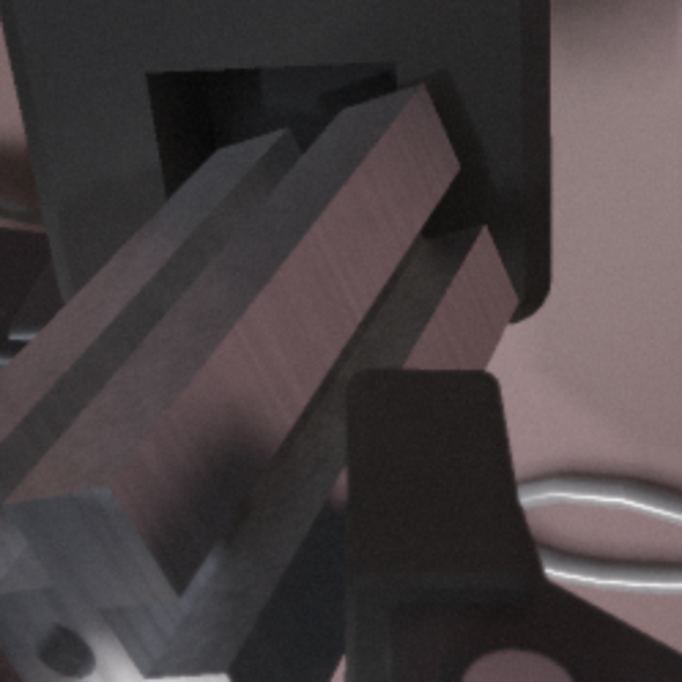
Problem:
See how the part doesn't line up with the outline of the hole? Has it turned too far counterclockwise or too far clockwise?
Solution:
counterclockwise
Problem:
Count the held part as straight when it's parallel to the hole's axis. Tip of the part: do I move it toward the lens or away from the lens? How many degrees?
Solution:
Away from the lens, 7°
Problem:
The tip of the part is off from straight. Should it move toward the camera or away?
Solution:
away
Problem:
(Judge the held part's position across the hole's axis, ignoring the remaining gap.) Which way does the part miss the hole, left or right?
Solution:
right
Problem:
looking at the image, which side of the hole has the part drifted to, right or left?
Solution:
right
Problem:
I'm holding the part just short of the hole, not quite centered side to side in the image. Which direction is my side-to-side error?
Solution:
Rightward.
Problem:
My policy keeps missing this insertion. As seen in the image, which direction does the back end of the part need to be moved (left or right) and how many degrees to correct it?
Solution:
Right, 13 degrees
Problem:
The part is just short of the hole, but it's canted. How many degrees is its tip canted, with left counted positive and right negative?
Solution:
-13°
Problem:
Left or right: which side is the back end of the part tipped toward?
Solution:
Left
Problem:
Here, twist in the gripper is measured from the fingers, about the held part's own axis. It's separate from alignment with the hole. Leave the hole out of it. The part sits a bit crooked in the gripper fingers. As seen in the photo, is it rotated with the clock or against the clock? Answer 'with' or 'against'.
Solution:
against
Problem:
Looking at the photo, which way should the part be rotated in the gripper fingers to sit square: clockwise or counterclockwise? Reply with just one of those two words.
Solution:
clockwise
